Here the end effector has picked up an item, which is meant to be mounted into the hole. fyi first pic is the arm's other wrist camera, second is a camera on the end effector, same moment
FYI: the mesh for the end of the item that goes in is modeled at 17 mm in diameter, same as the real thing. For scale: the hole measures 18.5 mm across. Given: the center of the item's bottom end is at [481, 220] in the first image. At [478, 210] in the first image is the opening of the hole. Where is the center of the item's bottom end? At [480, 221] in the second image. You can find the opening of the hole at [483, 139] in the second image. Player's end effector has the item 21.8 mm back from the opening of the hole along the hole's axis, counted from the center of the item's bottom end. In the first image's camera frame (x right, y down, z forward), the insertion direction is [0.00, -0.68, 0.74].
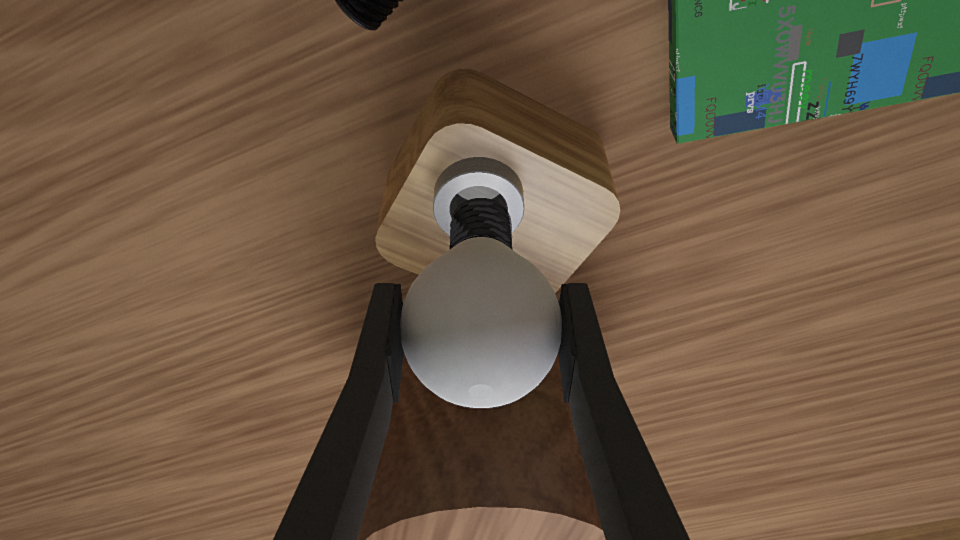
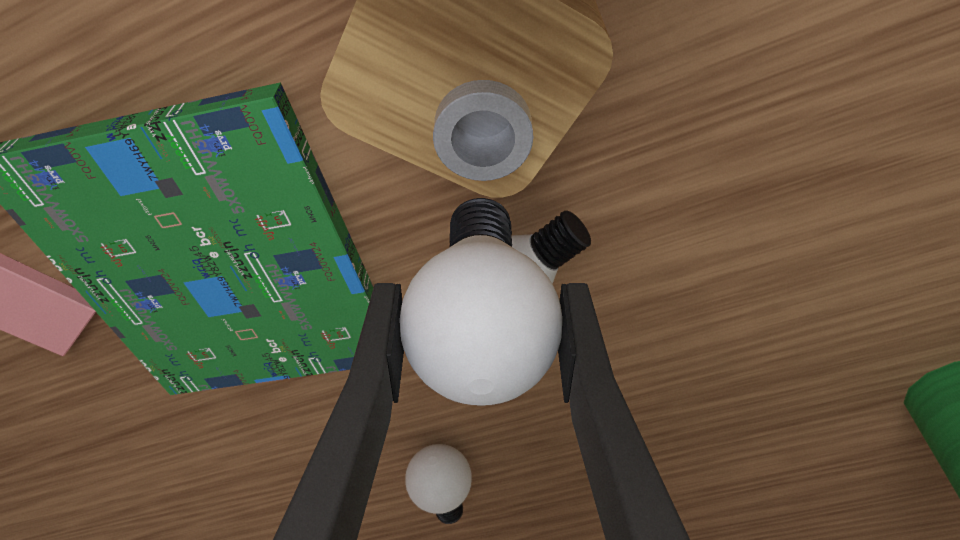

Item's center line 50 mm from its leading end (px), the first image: [481, 364]
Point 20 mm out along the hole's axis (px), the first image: [478, 251]
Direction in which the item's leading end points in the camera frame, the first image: [0.00, -0.69, 0.73]
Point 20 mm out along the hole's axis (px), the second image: [483, 178]
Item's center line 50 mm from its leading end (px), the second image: [481, 360]
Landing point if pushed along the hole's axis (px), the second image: [480, 177]
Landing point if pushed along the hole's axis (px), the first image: [480, 175]
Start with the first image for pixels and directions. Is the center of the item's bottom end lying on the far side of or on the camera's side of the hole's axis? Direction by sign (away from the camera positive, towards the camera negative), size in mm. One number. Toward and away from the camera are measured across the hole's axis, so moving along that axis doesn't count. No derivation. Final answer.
-12.9
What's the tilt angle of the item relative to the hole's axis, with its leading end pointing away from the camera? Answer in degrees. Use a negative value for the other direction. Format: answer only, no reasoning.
-0.7
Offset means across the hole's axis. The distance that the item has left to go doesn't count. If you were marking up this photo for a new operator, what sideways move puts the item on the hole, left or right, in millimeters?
Left, 0.7 mm
